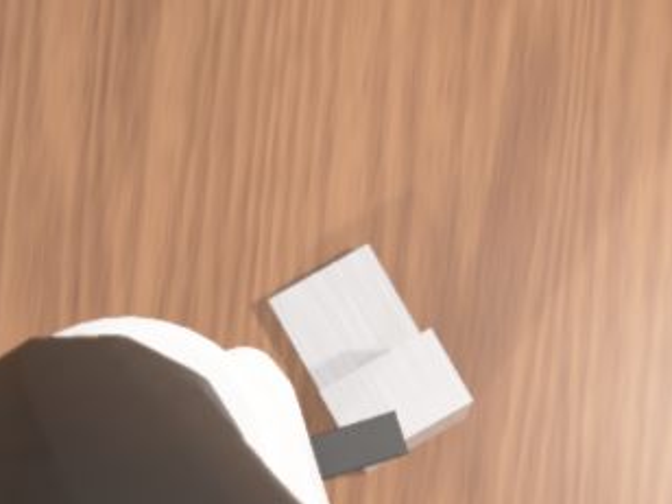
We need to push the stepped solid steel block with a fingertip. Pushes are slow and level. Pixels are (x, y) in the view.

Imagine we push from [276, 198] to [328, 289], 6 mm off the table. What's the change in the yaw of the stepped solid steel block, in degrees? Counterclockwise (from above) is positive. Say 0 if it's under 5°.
0
